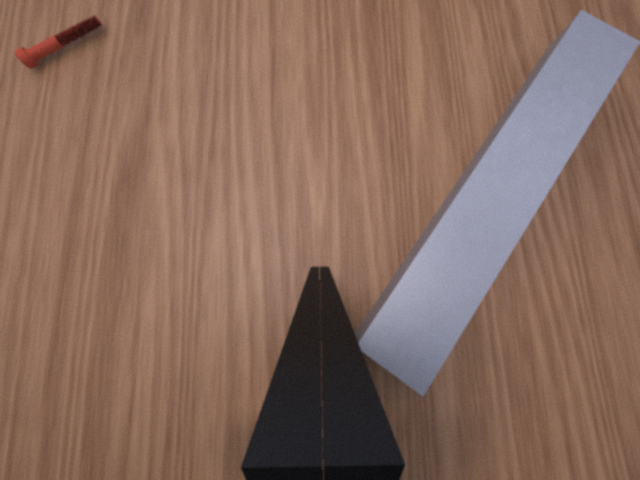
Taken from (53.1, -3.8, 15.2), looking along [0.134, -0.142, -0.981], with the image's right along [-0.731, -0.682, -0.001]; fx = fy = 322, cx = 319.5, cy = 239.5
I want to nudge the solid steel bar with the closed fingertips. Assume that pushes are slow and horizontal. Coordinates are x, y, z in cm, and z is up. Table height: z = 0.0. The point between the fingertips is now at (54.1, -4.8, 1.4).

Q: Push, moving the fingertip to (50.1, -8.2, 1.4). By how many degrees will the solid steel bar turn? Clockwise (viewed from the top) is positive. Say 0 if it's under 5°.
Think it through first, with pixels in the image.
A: The push goes from (319, 271) to (442, 277).
In the image, it goes mostly right.
The center of mass is at (496, 189).
The push's line passes below the center of mass.
Pushing right, below the center of mass, turns it counterclockwise.
Answer: -18

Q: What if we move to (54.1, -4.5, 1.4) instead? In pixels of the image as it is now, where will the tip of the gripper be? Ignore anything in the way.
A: (316, 275)

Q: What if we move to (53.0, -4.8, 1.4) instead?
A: (338, 289)
